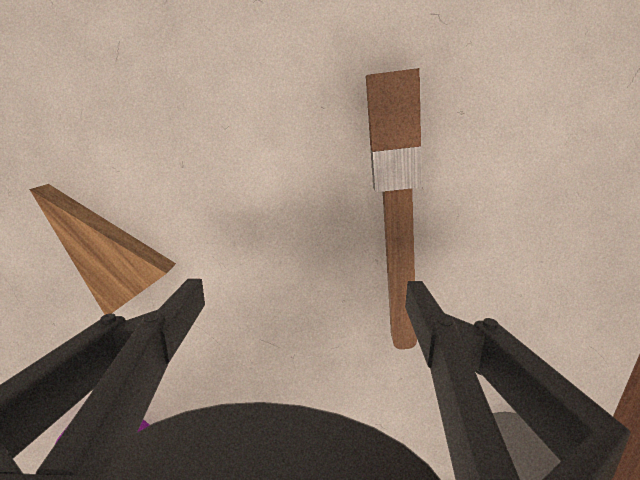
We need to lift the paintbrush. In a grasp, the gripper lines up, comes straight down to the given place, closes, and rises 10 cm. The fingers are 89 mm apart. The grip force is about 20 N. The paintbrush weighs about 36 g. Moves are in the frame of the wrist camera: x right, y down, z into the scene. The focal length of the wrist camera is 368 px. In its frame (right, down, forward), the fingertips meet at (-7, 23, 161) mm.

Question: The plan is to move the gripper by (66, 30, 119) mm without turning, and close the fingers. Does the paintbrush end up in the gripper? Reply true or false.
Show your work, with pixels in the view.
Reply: Open fingertips: (339, 308) and (456, 310)
Their height above the table: 5 mm
Way in: clear.
The fingers overlap it by 7 mm from their tips.
Width at the pads: 18 mm
Once gripped, the pads press on it about 5° from head-on.
Weight: about 36 g
Center of mass: (397, 208), 81 mm horizontally from the middle of where it's gripped
The pads can hold that.
Answer: true

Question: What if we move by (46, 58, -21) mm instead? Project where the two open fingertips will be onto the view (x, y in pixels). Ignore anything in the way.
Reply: (305, 449) and (539, 454)

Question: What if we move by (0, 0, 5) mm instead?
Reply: (206, 290) and (403, 293)
